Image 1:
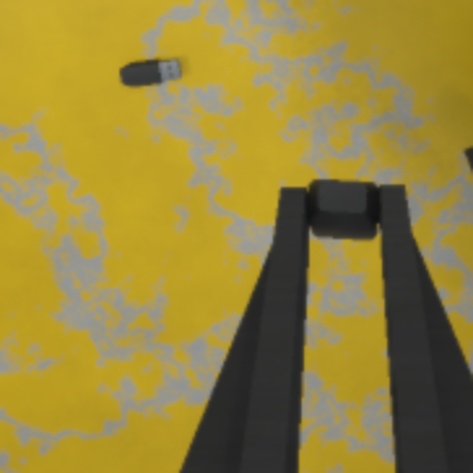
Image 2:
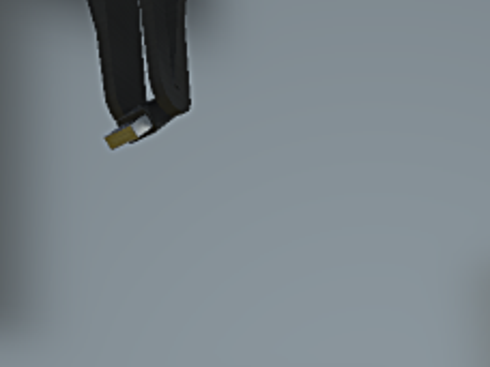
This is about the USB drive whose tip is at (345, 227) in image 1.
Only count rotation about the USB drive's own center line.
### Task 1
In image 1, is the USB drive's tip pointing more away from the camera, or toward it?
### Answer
away
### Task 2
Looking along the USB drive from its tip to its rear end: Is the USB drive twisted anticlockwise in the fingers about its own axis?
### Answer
yes
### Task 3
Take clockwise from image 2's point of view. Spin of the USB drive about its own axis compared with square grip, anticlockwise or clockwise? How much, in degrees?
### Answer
4° anticlockwise
